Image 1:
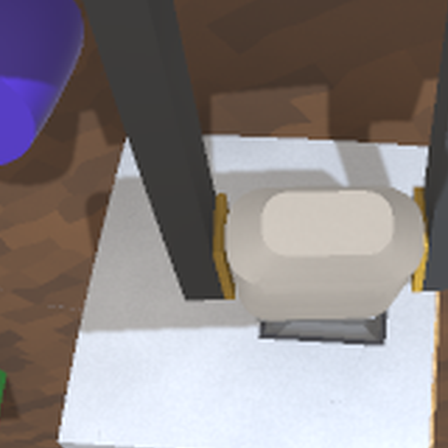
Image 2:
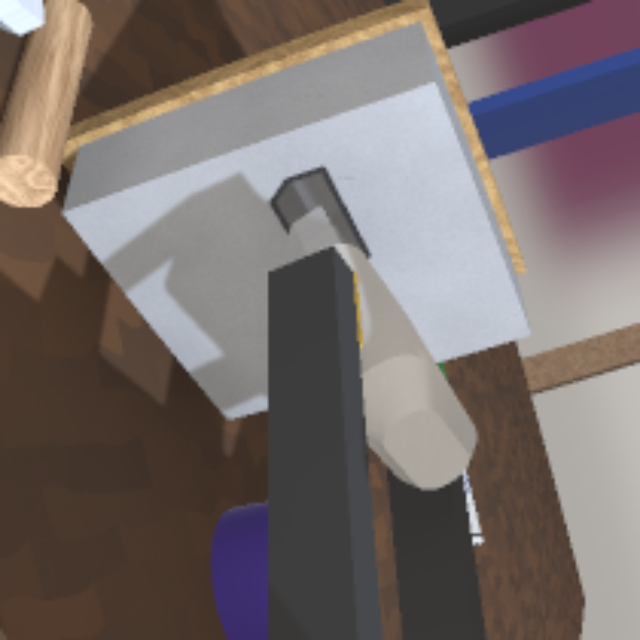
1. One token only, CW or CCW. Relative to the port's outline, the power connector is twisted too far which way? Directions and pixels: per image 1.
CCW
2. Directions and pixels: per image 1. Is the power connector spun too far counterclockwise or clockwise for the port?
Counterclockwise
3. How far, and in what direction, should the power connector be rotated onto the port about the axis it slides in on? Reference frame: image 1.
6.7 degrees clockwise
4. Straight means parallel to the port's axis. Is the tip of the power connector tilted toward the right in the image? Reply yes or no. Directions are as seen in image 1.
no
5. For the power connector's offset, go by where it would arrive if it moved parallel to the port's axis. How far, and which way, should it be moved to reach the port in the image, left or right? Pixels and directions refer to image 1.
1.5 mm right
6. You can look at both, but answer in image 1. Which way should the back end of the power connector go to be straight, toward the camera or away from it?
Away from the camera, by 17.8°.
